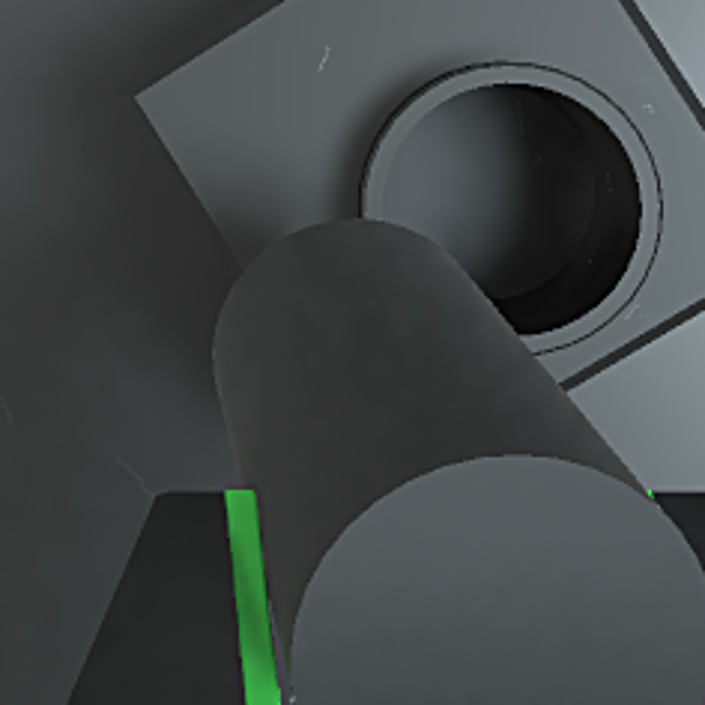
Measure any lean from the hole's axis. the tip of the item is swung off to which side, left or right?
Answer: left
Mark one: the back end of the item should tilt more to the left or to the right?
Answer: left
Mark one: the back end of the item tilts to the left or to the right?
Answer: right
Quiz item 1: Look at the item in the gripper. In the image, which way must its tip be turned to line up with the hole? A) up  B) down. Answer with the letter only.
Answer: B
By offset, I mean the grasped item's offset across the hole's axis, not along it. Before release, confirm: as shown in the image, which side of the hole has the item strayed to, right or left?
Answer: Left
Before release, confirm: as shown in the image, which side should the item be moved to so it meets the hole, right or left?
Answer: Right
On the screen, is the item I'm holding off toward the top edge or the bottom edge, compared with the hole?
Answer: bottom
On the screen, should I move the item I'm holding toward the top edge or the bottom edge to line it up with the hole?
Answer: top
